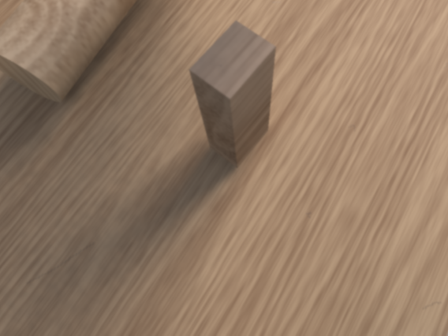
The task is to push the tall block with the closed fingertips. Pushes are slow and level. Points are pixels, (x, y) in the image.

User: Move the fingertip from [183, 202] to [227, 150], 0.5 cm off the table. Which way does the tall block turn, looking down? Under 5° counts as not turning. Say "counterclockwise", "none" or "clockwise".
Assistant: none
